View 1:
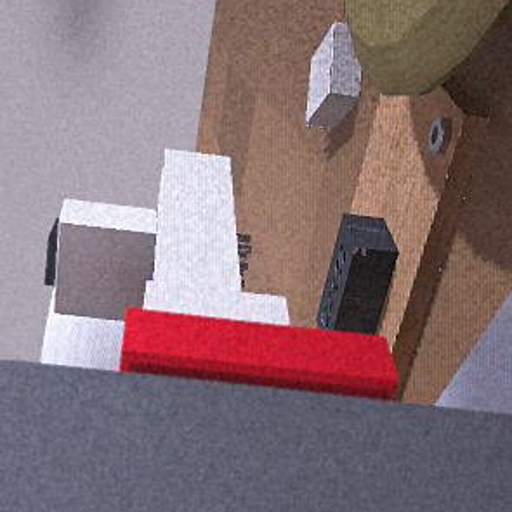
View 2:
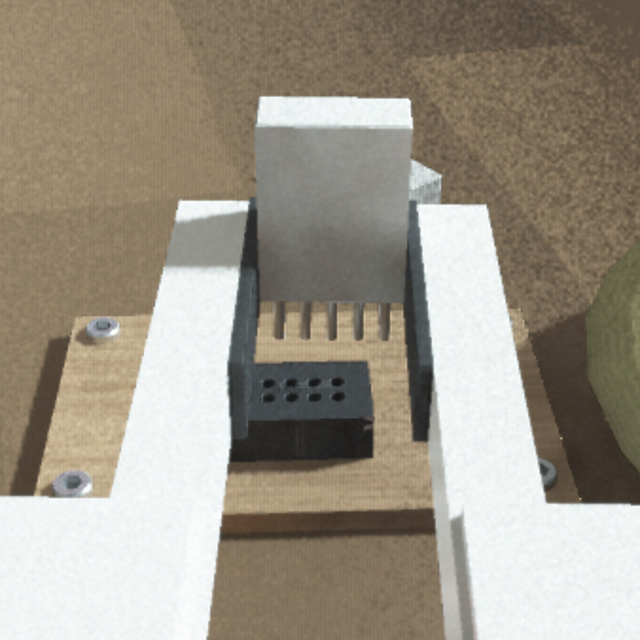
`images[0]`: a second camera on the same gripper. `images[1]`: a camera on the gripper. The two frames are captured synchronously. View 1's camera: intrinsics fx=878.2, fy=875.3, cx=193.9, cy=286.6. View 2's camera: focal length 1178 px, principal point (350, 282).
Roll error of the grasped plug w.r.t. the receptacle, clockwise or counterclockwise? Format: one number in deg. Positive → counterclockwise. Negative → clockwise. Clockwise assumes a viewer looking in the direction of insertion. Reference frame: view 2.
-3

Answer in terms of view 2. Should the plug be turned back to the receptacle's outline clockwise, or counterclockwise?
counterclockwise

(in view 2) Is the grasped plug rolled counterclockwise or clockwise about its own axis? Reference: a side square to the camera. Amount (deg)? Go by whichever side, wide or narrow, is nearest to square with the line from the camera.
0 degrees

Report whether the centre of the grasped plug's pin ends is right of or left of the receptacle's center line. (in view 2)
Right

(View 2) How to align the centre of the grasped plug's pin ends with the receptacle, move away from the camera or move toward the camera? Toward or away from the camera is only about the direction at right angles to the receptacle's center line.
Away

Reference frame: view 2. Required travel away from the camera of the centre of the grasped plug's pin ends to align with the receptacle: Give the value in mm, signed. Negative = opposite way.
10.9
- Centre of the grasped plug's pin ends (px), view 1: (243, 278)
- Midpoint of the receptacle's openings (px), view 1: (334, 285)
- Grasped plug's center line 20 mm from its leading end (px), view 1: (129, 265)
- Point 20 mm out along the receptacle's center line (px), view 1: (230, 273)
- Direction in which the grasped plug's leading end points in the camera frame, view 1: [0.99, 0.11, 0.08]
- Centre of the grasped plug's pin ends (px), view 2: (331, 329)
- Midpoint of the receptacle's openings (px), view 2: (290, 389)
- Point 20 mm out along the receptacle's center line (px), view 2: (289, 279)
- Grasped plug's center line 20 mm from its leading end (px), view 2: (333, 200)
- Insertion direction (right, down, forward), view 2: [-0.02, 0.83, 0.55]
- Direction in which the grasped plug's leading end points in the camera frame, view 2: [-0.02, 0.83, 0.55]
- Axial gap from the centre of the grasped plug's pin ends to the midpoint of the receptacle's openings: 19.1 mm
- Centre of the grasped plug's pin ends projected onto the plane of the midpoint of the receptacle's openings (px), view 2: (330, 437)
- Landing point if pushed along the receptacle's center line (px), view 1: (350, 290)
